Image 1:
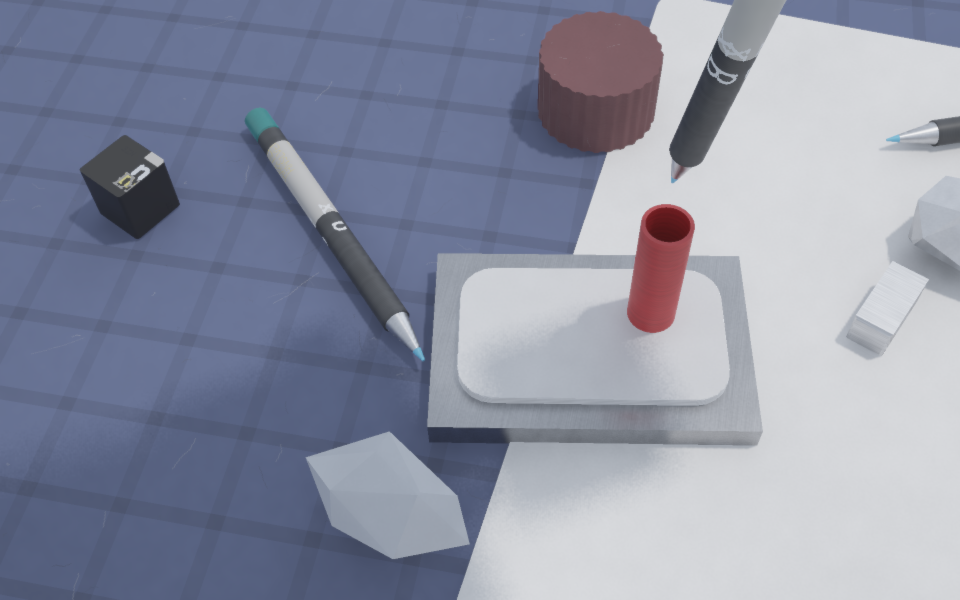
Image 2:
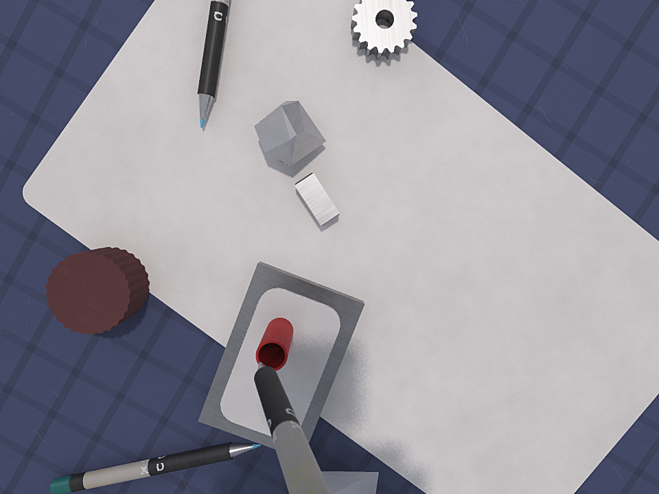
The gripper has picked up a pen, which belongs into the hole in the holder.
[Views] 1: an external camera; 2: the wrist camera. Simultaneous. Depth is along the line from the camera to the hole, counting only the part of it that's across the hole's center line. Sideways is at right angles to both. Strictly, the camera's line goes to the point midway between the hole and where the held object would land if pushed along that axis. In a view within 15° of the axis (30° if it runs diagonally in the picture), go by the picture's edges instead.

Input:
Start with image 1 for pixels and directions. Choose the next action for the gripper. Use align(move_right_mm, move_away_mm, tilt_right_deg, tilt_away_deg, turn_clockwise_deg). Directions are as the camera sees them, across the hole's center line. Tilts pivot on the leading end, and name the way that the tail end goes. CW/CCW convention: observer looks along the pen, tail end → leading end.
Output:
align(1.0, -3.8, -7, 13, 0)
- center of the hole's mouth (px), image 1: (667, 224)
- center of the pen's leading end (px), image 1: (672, 182)
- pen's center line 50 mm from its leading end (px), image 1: (717, 87)
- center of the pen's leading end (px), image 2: (260, 363)
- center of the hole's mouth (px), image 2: (271, 355)
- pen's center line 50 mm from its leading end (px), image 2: (277, 409)
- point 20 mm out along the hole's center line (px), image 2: (266, 370)
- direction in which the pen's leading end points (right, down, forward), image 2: [-0.27, -0.10, 0.96]
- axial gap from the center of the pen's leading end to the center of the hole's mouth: 14.4 mm
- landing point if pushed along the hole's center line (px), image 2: (264, 353)
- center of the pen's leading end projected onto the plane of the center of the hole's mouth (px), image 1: (666, 214)
